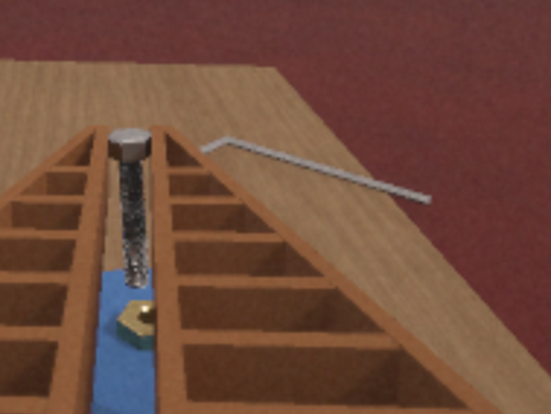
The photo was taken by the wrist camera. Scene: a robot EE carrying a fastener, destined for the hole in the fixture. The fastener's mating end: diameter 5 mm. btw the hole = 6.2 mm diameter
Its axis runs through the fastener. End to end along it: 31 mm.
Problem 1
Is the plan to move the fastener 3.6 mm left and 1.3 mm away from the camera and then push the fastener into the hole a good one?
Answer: Not yet. That move goes the wrong way. Tilt the fastener's rear end 6° right and 2° toward the camera, pivoting on its bottom. Shift the fastener 3.6 mm right and 1.3 mm away from the camera. Then slide it straight in.
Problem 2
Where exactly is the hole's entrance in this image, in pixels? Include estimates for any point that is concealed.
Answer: (152, 315)
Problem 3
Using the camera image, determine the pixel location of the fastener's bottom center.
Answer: (137, 283)
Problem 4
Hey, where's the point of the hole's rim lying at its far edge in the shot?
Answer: (153, 307)
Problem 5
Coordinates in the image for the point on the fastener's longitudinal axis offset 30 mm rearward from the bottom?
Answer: (129, 140)
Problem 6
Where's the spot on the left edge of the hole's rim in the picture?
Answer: (137, 314)
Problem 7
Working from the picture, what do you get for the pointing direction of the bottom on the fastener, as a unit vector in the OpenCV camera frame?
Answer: [0.07, 0.96, 0.26]
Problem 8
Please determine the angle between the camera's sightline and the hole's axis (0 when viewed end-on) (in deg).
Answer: 58°
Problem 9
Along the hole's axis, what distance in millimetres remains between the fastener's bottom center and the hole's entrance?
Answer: 7.8 mm
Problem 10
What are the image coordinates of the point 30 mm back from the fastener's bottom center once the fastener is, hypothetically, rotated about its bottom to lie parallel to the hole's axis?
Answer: (145, 142)
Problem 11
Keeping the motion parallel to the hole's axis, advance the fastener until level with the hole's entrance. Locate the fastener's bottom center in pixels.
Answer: (135, 317)
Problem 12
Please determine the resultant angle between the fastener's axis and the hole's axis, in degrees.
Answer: 6°
